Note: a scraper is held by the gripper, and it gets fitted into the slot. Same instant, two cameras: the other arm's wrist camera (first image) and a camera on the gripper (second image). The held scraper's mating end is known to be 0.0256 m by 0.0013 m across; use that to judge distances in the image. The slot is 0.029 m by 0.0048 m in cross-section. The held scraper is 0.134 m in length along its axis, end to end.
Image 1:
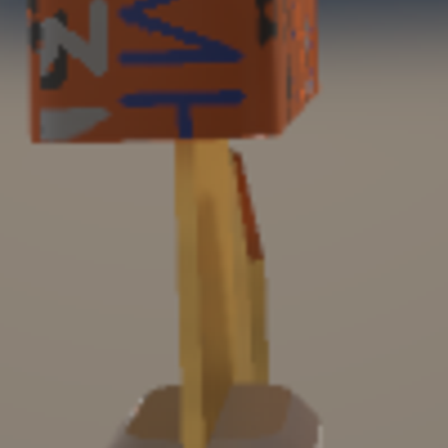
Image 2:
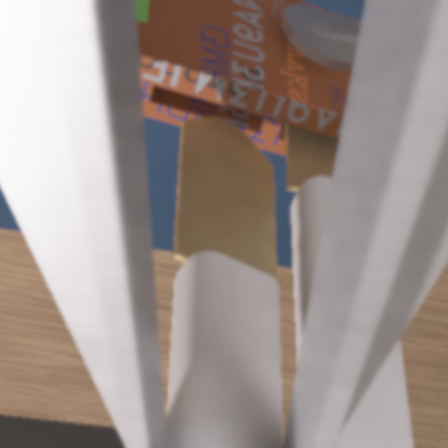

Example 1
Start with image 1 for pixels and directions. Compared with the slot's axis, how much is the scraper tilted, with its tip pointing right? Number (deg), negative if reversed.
0
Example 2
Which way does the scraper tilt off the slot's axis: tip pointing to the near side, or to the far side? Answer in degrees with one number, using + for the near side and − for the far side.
0
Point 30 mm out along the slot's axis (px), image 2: (205, 194)
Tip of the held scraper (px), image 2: (229, 124)
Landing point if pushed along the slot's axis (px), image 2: (229, 113)
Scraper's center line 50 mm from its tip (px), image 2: (227, 276)
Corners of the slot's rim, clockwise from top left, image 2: (153, 84), (266, 117), (259, 133), (149, 101)
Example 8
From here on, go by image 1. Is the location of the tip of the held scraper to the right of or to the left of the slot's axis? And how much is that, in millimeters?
Left, 1 mm
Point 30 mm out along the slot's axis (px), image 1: (251, 437)
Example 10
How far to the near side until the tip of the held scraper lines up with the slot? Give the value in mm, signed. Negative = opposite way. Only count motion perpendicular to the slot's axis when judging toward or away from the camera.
-5
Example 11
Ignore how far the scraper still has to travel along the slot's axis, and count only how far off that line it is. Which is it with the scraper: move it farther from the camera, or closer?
Move it farther from the camera, 5 mm.
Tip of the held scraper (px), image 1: (230, 150)
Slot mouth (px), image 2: (208, 109)
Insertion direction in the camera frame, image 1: [-0.03, -0.99, 0.13]
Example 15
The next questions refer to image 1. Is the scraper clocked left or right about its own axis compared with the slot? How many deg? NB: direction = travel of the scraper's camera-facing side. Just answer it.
Right, 13°
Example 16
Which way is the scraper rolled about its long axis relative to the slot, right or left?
Right
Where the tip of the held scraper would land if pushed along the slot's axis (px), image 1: (228, 104)
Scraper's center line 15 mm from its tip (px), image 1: (236, 323)
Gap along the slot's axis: 4 mm
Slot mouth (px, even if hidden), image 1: (240, 101)
